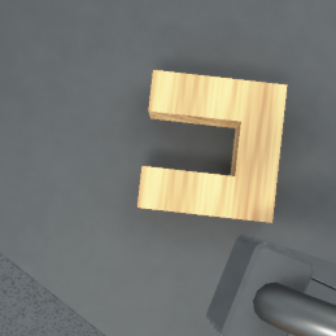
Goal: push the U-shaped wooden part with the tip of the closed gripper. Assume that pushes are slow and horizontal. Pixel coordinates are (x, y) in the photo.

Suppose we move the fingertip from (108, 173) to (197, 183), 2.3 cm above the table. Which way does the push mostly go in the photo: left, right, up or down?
right

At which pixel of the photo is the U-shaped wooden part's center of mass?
(218, 149)

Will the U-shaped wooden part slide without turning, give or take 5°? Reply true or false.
false
